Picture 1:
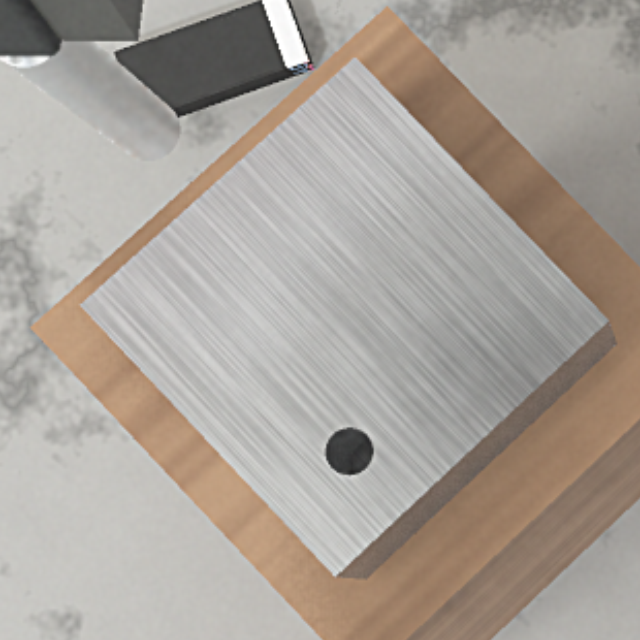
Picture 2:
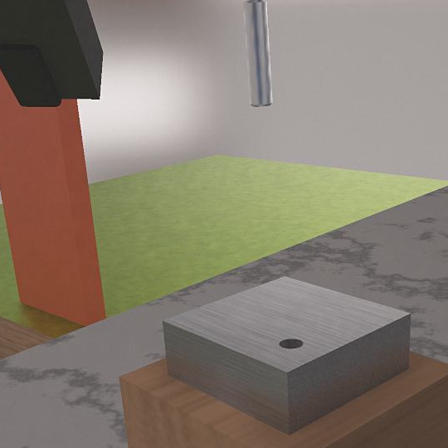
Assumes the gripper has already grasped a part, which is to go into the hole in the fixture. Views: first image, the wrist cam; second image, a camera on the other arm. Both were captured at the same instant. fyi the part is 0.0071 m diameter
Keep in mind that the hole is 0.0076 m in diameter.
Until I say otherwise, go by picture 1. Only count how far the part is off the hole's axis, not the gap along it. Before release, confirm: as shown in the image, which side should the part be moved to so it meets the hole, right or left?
Right
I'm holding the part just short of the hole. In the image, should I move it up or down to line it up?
down
